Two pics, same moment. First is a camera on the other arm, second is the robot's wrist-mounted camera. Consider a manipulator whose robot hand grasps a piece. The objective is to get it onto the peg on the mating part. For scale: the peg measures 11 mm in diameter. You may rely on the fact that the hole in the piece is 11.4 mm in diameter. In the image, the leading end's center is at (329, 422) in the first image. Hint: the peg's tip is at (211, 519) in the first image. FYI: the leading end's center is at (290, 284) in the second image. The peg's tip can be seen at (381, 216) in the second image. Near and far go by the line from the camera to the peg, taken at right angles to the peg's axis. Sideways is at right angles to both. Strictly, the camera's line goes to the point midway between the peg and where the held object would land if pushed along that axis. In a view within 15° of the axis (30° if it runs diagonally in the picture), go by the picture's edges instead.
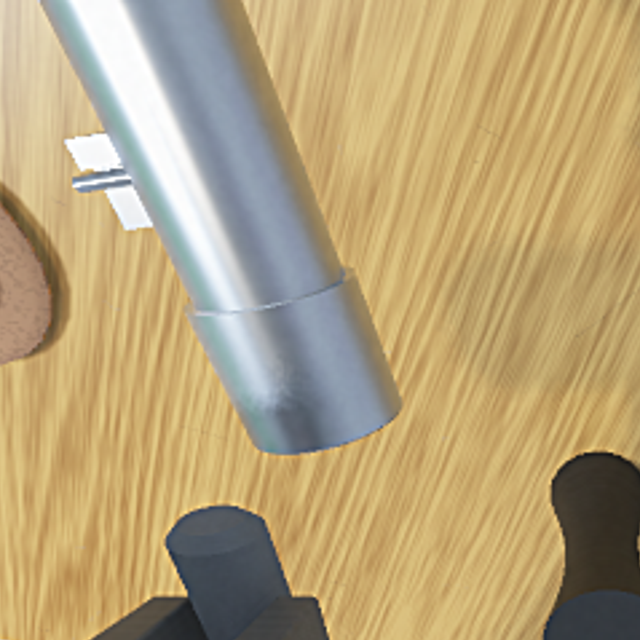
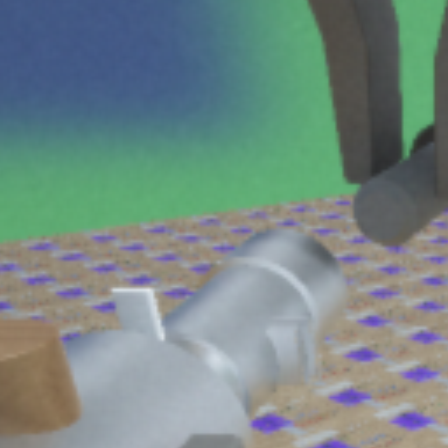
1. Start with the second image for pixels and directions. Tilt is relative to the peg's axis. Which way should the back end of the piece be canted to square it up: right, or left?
It should be canted left.
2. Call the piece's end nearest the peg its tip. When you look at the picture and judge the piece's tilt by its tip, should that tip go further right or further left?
The tip should go further right.
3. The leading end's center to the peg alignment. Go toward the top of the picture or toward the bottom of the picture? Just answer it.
up
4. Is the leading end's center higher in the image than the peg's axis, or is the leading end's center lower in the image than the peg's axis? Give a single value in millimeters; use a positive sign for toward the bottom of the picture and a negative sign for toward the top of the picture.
9
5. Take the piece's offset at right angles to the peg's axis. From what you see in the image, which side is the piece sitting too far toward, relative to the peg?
The left
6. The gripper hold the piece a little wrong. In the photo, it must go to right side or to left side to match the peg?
Right side
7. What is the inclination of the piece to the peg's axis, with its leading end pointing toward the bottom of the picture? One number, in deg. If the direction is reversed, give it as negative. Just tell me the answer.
1
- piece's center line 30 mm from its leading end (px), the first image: (201, 129)
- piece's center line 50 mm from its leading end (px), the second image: (156, 420)
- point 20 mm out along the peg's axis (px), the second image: (328, 253)
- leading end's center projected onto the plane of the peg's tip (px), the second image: (311, 269)
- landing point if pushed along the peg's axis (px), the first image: (345, 480)
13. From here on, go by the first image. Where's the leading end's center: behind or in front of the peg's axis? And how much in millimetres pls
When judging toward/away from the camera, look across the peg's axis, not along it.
behind, 4 mm
